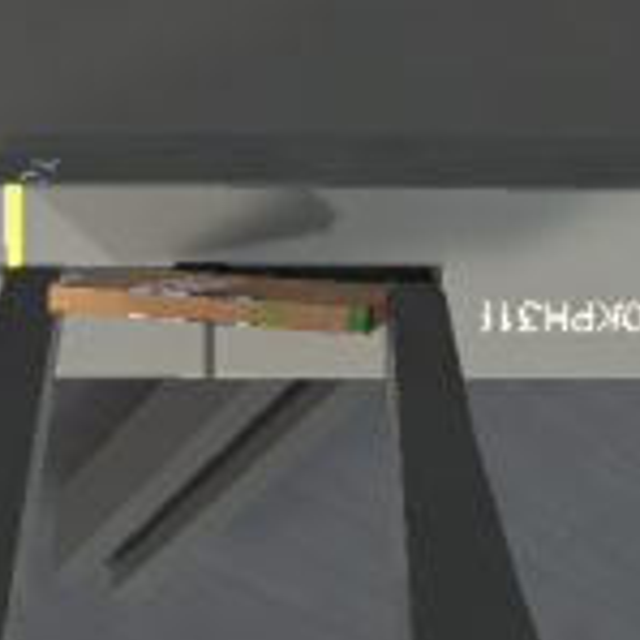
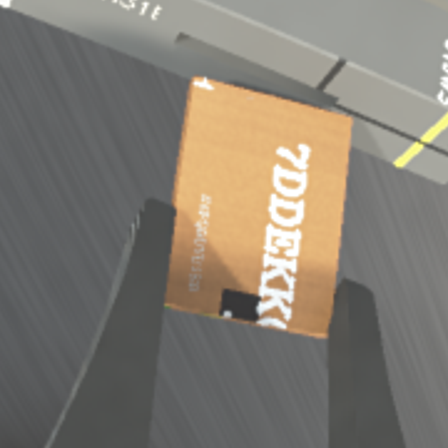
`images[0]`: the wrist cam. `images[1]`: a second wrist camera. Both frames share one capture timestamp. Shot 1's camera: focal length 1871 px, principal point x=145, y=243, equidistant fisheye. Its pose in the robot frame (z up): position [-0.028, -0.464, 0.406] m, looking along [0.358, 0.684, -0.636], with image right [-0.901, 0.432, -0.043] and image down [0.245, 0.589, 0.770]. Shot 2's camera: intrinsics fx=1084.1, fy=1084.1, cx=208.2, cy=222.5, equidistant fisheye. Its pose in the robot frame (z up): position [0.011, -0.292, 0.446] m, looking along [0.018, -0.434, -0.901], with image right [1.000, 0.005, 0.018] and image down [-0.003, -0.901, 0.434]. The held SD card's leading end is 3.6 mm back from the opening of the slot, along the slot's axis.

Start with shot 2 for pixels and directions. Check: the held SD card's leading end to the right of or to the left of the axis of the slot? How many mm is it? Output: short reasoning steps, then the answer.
Leading end at x=272, y=98, slot at x=257, y=70
Gap along the axis ≈ 3.6 mm
Pushed straight in, it lands at x=278, y=78
Its miss has a component of 21.9 px to the right
Scale that way ≈ 7.04 px/mm
Offset = 21.9 / 7.04 = 3.1 mm
Answer: right, 3.1 mm
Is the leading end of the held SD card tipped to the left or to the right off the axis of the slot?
left
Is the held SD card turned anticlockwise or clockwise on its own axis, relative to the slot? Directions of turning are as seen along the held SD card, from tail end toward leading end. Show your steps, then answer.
Across its leading end, its midline runs from x=192, y=77 to x=349, y=118
Matched to the slot, that would run from x=191, y=78 to x=350, y=117
So it's rolled about 2° clockwise
Answer: clockwise
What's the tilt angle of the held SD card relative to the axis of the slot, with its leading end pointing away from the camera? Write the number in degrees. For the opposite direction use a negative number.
-13
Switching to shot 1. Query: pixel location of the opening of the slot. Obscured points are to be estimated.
x=308, y=278
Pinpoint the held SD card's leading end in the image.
x=274, y=289
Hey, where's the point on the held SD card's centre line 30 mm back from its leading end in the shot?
x=210, y=307
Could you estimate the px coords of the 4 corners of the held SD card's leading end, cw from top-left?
x=145, y=268, x=407, y=287, x=405, y=310, x=143, y=291
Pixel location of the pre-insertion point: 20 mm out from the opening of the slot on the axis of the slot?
x=314, y=335
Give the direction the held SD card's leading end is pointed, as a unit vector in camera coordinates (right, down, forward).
[0.23, -0.02, 0.97]
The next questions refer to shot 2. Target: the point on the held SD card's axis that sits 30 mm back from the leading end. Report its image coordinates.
x=246, y=307
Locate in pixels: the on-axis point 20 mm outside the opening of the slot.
x=225, y=188
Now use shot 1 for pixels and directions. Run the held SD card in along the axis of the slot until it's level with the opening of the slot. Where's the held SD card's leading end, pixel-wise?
x=273, y=280
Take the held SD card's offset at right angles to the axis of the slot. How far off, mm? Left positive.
3.2 mm
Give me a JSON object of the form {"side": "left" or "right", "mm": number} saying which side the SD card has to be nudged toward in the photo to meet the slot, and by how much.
{"side": "right", "mm": 3.2}
